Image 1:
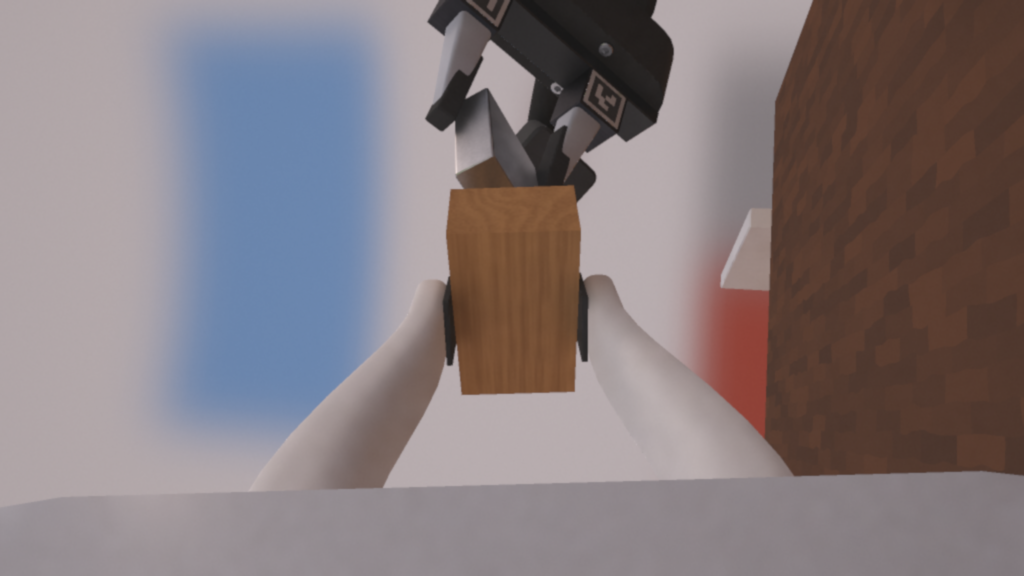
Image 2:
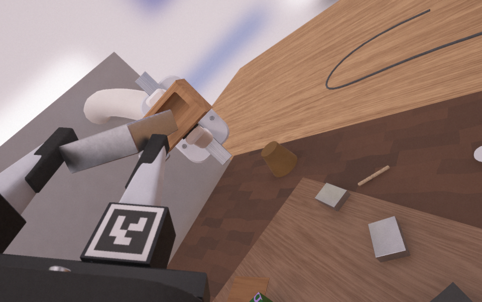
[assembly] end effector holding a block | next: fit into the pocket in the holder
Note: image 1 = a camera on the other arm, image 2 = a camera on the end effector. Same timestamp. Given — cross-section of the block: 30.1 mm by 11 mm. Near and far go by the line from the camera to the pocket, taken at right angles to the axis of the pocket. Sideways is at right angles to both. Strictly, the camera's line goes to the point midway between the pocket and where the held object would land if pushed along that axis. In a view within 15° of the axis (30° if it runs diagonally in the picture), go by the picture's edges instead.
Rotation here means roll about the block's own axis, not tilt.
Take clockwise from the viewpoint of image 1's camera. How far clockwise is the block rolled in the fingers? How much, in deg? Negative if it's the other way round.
21

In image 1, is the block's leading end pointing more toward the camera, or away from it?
toward

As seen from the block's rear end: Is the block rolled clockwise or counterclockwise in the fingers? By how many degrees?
counterclockwise, 21°
